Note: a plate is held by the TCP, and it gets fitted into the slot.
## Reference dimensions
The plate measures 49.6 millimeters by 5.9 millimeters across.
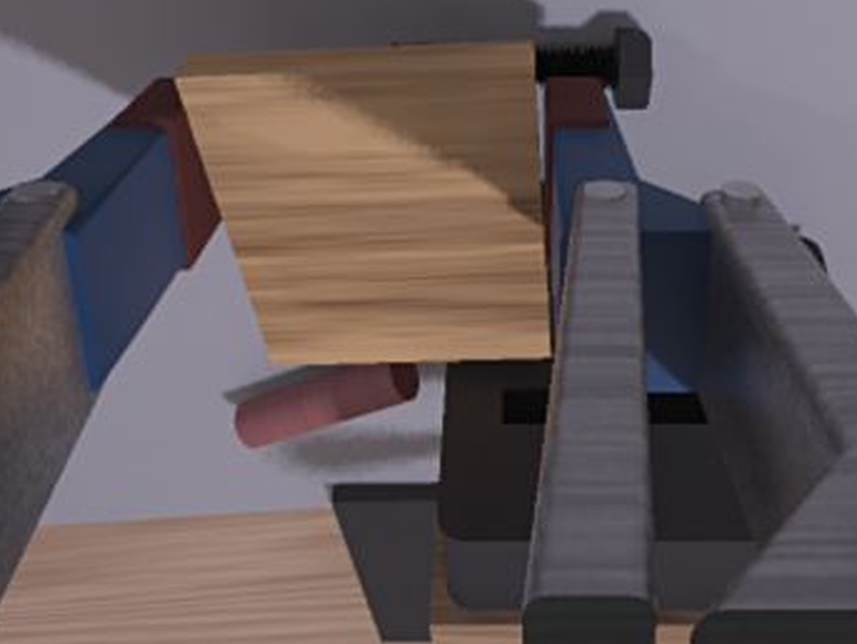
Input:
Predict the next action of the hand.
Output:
Swing the plate's tail end 3.0° right and 5.2° closer to the camera, pivoting on its leading end. Shift the plate 41.7 mm right and 9.4 mm closer to the camera. Then guide it straight in.
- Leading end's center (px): [412, 348]
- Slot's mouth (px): [646, 406]
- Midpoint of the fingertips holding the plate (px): [381, 149]
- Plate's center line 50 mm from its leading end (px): [371, 136]
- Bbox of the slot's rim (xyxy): [501, 387, 796, 424]
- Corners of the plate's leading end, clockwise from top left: [278, 340], [549, 331], [550, 358], [272, 366]
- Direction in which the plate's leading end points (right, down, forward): [0.05, 0.77, 0.64]
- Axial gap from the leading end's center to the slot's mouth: 3.0 mm
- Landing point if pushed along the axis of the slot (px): [413, 357]
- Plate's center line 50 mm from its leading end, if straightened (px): [385, 157]
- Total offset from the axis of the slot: 42.7 mm
